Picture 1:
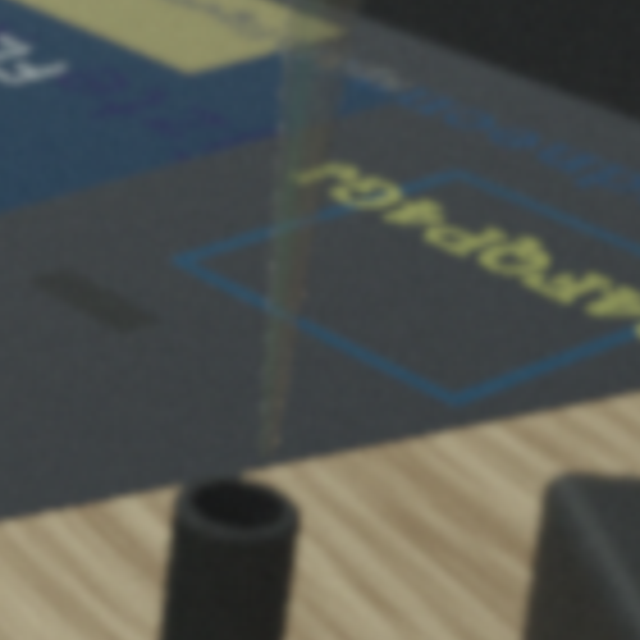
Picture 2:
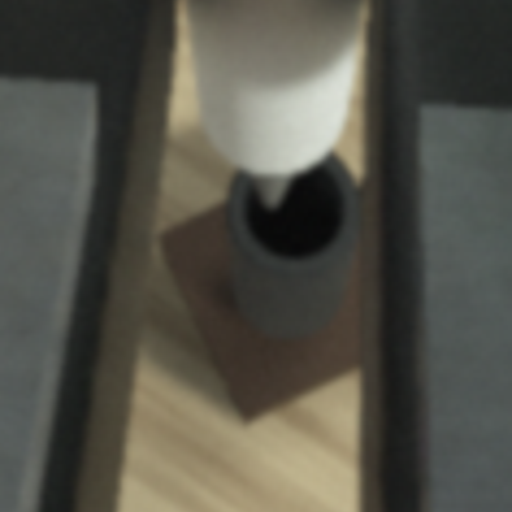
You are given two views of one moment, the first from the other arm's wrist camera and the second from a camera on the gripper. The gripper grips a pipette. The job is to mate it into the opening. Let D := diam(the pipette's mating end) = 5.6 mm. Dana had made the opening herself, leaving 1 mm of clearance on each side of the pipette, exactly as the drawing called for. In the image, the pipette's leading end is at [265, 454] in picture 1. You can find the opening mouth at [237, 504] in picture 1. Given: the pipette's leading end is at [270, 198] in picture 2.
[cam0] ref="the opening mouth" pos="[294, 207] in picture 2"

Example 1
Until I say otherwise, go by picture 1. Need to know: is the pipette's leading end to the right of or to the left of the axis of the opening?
right
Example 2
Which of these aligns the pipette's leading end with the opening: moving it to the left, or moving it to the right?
left
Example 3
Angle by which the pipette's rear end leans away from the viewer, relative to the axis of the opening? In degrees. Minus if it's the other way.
0
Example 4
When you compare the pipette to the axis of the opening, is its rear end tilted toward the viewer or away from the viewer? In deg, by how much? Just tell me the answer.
0°
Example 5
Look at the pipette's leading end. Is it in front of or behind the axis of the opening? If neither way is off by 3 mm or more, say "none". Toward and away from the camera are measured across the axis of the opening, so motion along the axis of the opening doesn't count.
none
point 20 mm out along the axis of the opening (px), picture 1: [265, 273]
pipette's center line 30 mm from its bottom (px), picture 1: [311, 89]
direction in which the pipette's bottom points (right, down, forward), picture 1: [-0.03, 0.91, 0.41]
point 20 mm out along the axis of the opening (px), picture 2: [297, 169]
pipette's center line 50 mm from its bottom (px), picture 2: [272, 82]
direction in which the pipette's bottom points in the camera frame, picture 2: [0.03, 0.34, 0.94]
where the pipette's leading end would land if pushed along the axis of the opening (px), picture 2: [270, 207]
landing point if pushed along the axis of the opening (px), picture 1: [258, 511]
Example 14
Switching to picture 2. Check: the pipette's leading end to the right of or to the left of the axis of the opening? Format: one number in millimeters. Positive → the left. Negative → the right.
1.7
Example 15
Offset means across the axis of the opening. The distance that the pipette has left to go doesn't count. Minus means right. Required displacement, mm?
-1.7 mm
